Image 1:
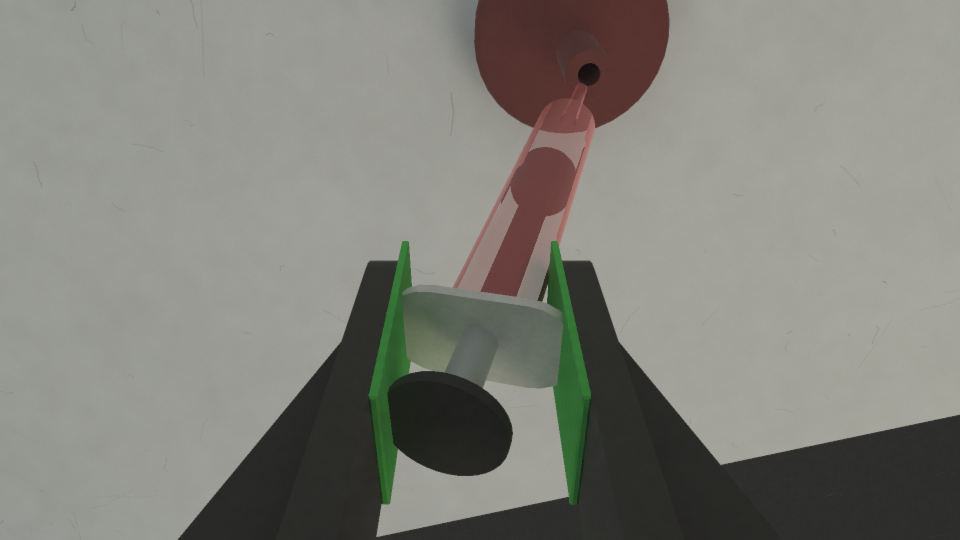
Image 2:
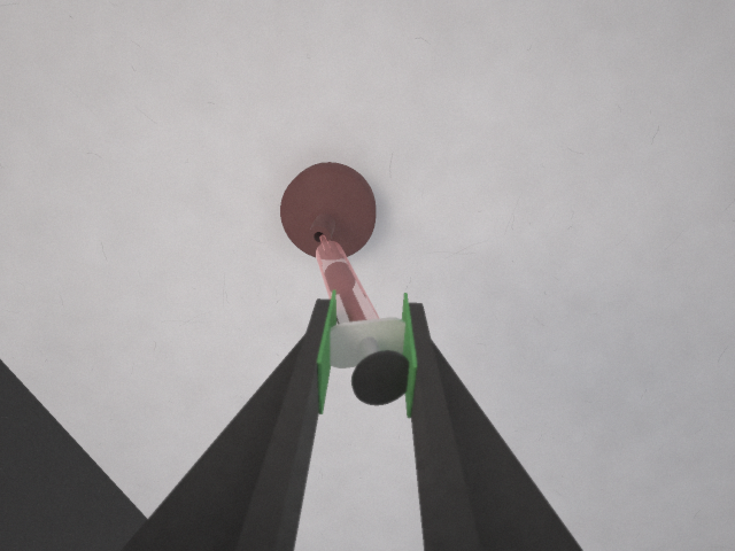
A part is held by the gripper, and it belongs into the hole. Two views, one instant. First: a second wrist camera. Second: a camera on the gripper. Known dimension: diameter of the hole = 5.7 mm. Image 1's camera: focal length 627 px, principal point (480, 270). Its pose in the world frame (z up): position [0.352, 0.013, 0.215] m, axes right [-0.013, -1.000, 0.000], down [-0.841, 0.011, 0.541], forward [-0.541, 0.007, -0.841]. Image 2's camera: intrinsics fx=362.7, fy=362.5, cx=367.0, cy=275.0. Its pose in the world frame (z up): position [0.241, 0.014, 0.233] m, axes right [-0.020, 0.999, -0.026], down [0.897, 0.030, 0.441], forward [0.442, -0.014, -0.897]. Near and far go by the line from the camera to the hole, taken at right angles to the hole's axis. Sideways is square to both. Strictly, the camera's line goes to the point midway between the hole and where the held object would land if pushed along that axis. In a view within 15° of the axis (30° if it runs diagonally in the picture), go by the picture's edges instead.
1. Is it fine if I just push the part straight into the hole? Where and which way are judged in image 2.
Not yet. Swing the part's back end 13° left and 8° away from the camera, pivoting on its tip. Move the part 1.7 mm left and 2.7 mm away from the camera. Then slide it straight in.
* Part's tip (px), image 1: (581, 88)
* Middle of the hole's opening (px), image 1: (589, 74)
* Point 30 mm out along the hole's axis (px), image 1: (609, 113)
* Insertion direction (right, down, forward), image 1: [0.00, -0.54, 0.84]
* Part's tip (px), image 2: (322, 237)
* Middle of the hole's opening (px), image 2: (319, 237)
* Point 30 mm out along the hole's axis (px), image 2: (309, 260)
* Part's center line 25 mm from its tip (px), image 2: (329, 254)
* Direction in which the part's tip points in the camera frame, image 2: [-0.24, -0.39, 0.89]
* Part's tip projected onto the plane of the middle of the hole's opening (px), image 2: (324, 233)
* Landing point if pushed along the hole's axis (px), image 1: (578, 82)
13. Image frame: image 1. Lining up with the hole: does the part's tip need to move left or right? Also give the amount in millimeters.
3.2 mm right
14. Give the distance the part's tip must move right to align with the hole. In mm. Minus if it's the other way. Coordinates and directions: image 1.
+3.2
